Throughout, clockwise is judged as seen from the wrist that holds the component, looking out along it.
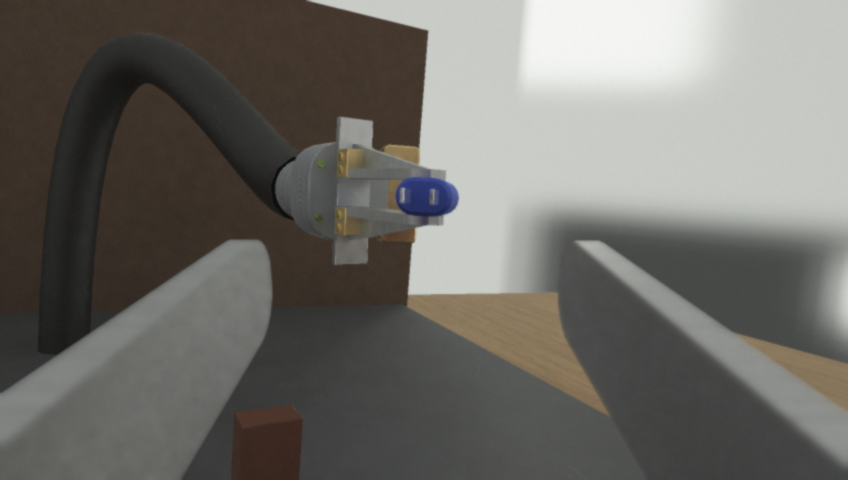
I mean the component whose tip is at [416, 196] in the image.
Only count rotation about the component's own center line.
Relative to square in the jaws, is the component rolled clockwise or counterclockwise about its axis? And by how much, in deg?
0 degrees

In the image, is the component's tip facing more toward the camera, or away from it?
Toward
